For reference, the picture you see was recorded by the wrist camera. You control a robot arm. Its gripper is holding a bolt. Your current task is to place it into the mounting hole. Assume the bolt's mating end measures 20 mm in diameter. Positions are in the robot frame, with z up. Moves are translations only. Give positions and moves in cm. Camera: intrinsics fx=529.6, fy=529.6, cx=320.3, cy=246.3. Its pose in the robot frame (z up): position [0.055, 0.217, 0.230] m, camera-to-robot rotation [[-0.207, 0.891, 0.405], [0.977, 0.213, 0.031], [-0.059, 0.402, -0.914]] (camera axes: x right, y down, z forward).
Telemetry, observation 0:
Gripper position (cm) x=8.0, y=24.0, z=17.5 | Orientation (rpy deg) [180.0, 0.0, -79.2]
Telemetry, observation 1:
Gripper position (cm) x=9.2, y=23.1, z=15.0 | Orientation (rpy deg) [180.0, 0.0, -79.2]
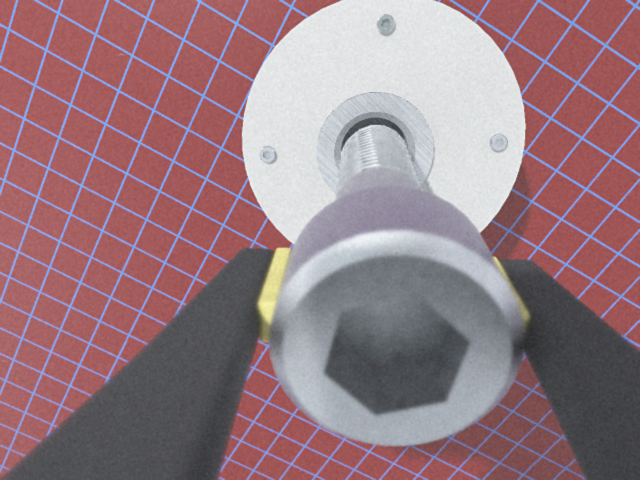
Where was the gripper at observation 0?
x=8.0, y=24.0, z=17.5
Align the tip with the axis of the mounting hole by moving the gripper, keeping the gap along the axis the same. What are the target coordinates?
x=9.2, y=23.1, z=15.0
